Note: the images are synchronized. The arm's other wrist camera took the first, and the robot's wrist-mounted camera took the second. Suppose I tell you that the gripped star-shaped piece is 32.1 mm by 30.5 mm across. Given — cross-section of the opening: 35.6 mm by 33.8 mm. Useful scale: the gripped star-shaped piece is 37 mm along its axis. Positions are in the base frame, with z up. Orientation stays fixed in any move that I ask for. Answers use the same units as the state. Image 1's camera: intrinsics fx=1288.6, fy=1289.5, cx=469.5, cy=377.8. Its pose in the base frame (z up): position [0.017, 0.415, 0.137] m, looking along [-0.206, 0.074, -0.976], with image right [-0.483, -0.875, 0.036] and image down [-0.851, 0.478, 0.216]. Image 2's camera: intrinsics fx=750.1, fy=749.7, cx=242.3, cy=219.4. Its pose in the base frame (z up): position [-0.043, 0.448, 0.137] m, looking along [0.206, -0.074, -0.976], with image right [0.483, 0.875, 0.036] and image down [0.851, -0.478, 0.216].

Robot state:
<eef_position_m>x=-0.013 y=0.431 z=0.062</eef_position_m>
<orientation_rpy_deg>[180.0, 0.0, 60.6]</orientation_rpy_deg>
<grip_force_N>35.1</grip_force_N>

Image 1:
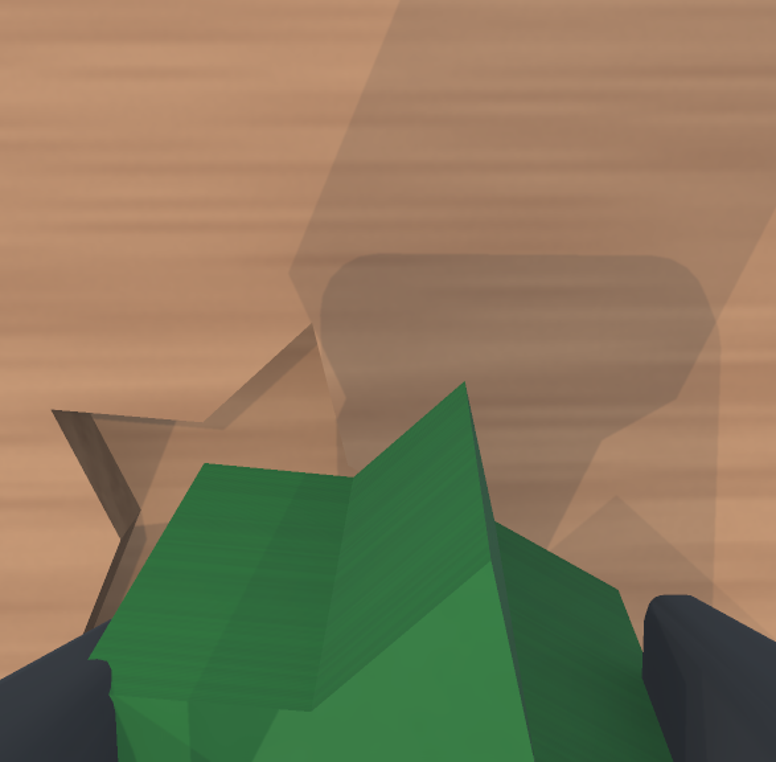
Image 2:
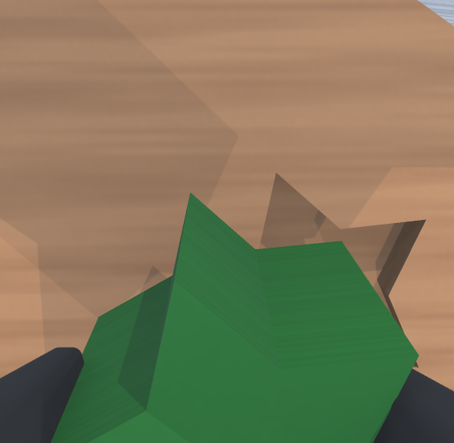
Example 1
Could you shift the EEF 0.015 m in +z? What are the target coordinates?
x=-0.013 y=0.431 z=0.077
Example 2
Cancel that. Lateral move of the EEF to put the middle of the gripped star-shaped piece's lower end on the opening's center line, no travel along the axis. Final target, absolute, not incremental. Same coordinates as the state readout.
x=-0.006 y=0.441 z=0.062
